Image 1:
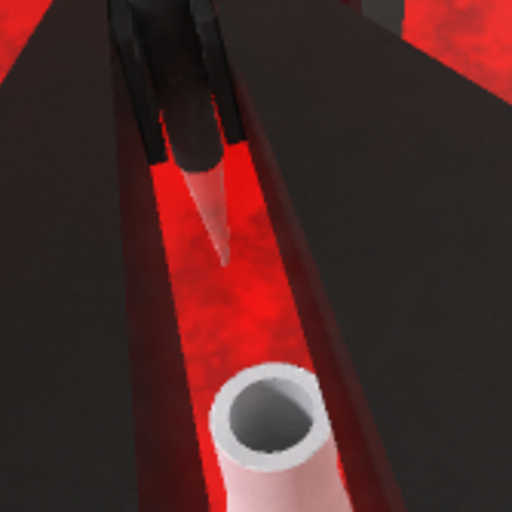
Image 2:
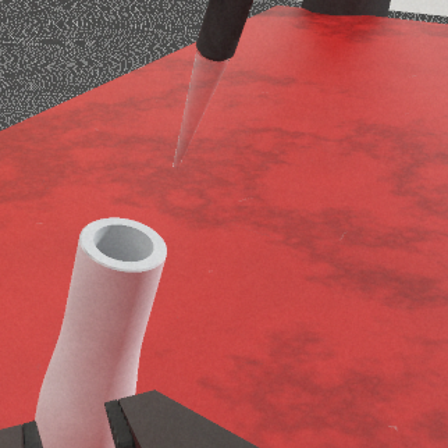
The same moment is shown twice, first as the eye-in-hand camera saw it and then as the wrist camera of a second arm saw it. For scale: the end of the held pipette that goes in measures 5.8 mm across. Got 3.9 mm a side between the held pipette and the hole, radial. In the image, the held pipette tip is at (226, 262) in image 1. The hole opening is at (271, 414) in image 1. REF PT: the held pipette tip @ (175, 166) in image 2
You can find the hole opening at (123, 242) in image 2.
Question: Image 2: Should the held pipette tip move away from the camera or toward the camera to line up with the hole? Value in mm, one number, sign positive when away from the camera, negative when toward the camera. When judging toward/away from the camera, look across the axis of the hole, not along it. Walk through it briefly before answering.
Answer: Image 2: tip at (175, 166), hole at (123, 242)
Image 1: tip at (226, 262), hole at (271, 414)
Let g be the gap along the axis, d the offset away from image 2's camera, and s the offset to the right in image 2
s ≈ 6.6 mm
In image 2 it looks 16.1 mm out along the axis: 0.82 g + 0.58 d - 0.01 s = 16.1
In image 1 it looks 23.2 mm out along the axis: 0.44 g - 0.85 d + 0.28 s = 23.2
Solving: g = 27.4 mm, d = -10.9 mm
Answer: 10.9
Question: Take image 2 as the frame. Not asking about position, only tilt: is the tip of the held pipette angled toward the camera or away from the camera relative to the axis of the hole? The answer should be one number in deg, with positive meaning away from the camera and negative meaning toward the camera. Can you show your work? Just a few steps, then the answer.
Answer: Tip at (175, 166)
30 mm back along its center line: (225, 17)
If it were straight, that would be at (217, 12)
The difference has a component of 3.2 px toward the camera
At about 2.27 px/mm, that's 3.2 / 2.27 = 1.4 mm
Its rear end leans asin(1.4 / 30) = 3° that way, so its tip points away from the camera
Answer: 3
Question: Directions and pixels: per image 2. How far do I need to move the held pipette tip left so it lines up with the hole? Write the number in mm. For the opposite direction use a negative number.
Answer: 6.6
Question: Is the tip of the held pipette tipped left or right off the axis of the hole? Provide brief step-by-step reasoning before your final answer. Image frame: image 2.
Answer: Tip at (175, 166)
30 mm back along its center line: (225, 17)
If it were straight, that would be at (217, 12)
The difference has a component of 9.3 px right
At about 6.09 px/mm, that's 9.3 / 6.09 = 1.5 mm
Its rear end leans asin(1.5 / 30) = 3° that way, so its tip points left
Answer: left
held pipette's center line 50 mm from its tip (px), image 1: (161, 7)
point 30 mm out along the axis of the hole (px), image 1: (256, 321)
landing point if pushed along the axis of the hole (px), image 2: (145, 278)
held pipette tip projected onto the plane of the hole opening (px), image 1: (243, 353)
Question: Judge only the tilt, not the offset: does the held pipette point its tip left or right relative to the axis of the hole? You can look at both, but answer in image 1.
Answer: right
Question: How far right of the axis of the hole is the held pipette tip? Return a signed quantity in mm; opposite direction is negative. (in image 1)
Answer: -2.6
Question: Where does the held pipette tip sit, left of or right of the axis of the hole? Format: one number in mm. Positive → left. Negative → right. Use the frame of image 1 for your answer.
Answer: 2.6
